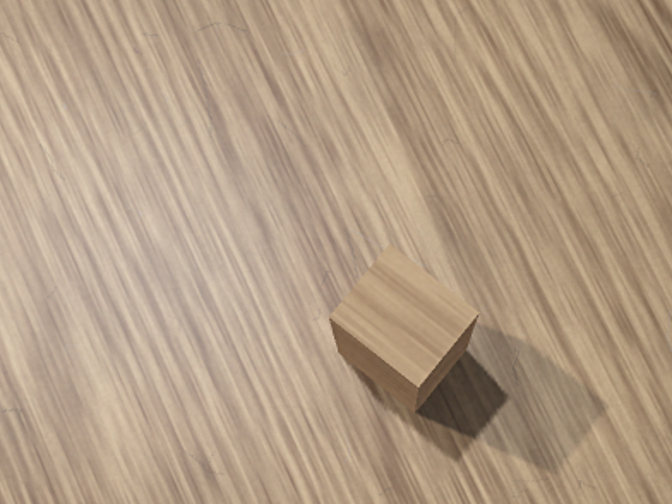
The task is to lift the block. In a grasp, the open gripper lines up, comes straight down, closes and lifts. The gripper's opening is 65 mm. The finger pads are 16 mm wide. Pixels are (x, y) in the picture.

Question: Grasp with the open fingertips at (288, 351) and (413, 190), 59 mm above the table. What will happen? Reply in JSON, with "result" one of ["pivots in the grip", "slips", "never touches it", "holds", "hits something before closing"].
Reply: {"result": "never touches it"}
